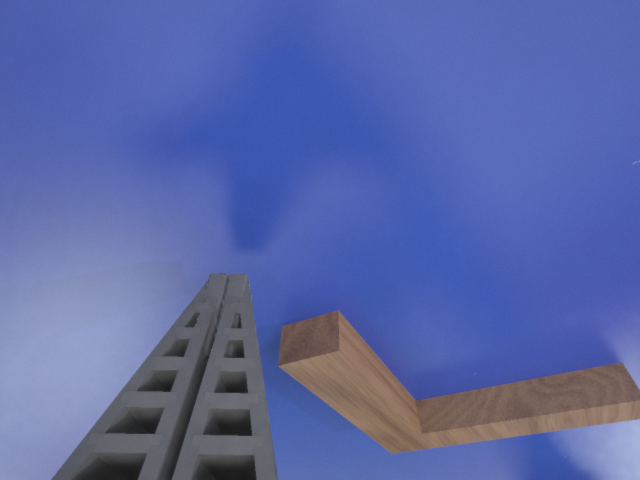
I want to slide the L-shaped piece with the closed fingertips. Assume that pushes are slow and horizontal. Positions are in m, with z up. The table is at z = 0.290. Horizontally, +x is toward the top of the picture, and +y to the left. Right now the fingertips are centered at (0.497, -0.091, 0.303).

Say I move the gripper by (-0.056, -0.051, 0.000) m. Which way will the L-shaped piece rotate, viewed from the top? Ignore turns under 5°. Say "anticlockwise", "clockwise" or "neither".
neither
